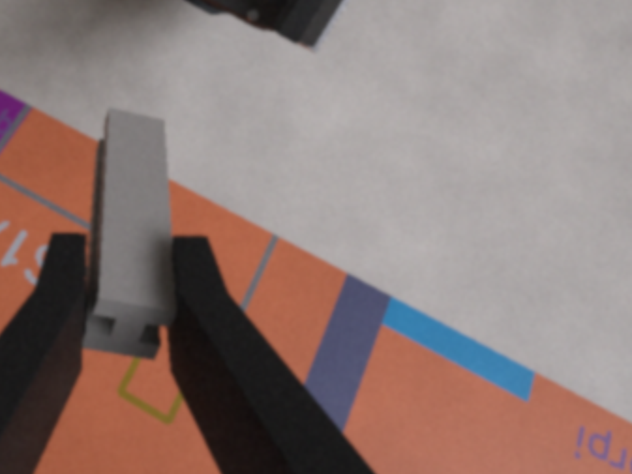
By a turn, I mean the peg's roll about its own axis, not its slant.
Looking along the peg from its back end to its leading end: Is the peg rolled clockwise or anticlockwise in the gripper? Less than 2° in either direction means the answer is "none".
clockwise
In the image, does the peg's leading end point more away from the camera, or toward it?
away
